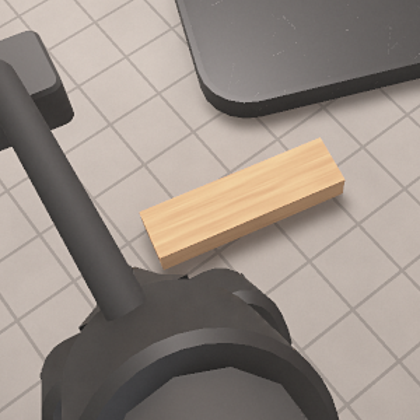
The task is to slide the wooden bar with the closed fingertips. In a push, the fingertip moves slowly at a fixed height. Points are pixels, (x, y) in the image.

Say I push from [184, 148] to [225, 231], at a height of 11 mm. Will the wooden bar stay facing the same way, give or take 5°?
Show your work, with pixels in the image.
In the image, it goes mostly down.
The center of mass is at [243, 202].
The push's line passes left of the center of mass.
Pushing down, left of the center of mass, turns it counterclockwise.
Answer: No
